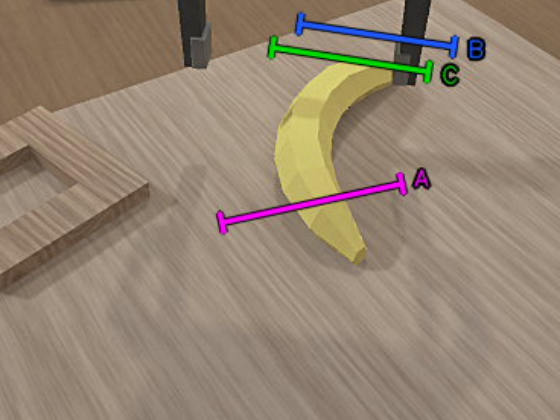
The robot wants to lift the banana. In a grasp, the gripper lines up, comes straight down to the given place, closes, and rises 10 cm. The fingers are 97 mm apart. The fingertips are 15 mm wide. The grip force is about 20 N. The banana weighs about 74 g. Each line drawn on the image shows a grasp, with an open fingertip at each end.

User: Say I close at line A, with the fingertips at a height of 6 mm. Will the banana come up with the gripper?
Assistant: Yes.
